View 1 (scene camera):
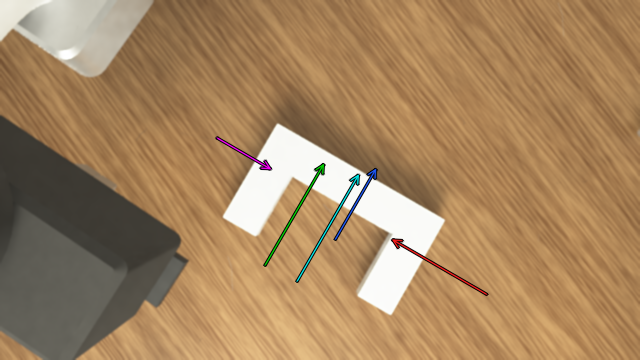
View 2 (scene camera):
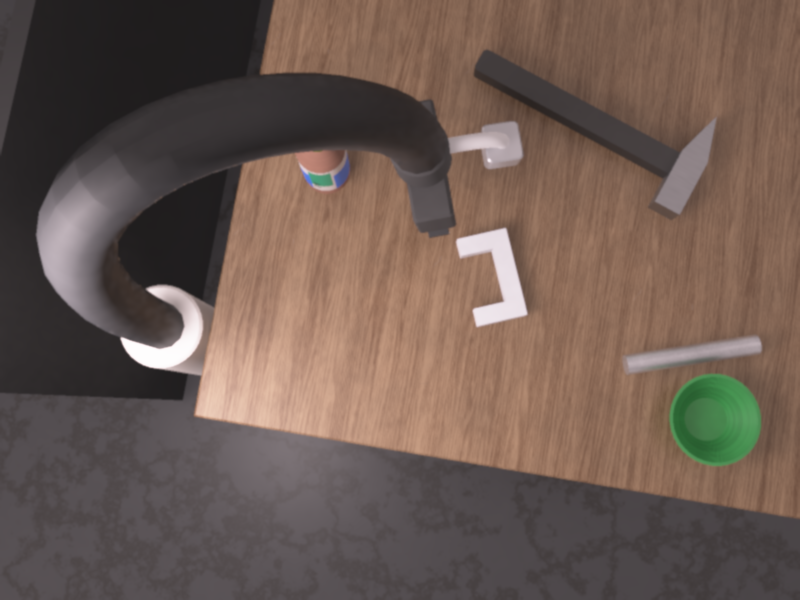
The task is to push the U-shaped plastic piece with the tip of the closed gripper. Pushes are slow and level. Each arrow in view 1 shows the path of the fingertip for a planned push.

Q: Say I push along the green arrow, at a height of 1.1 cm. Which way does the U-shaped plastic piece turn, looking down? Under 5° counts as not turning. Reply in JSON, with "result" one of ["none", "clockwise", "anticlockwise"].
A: {"result": "clockwise"}
